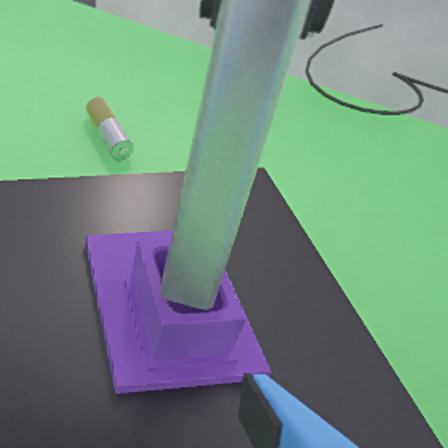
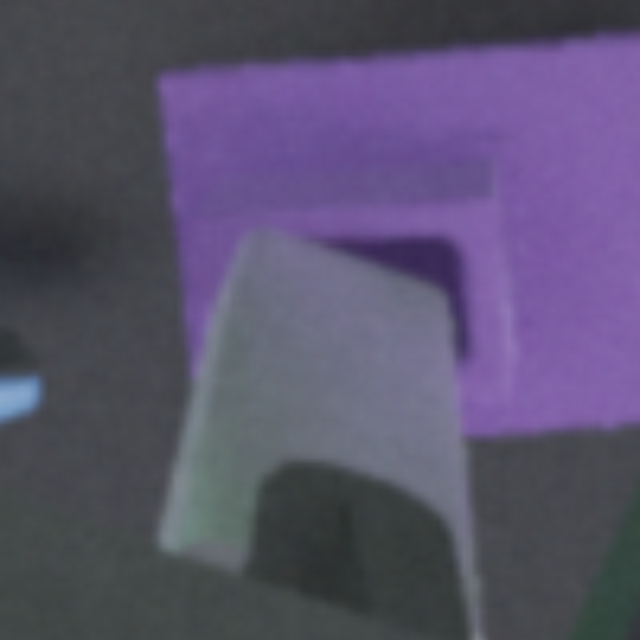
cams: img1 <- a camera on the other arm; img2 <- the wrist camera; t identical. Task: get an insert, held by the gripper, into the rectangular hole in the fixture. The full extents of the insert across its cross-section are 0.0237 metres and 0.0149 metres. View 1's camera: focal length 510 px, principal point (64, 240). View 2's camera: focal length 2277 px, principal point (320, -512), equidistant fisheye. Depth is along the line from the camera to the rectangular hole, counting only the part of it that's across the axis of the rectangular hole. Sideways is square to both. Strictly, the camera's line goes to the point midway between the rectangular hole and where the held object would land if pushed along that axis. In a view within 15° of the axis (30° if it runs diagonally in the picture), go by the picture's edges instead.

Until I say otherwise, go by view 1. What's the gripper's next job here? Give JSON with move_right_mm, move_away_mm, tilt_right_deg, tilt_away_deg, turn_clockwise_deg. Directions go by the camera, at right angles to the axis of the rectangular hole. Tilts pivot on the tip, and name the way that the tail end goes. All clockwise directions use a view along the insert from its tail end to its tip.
{"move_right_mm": -0.8, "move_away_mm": 2.2, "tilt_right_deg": 2, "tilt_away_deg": -4, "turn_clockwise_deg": -26}
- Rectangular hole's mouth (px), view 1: (188, 276)
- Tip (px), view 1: (191, 275)
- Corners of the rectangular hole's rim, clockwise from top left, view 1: (152, 248), (201, 245), (227, 308), (173, 312)
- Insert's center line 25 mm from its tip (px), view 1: (209, 206)
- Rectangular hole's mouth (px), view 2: (352, 311)
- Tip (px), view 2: (328, 318)
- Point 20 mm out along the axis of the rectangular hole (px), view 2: (335, 372)
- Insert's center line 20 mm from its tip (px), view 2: (324, 380)
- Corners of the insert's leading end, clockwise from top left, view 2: (248, 220), (456, 294), (407, 413), (201, 341)
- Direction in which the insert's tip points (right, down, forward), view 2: [0.02, 0.05, 1.00]
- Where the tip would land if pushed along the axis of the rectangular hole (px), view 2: (331, 310)
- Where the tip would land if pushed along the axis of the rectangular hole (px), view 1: (189, 282)
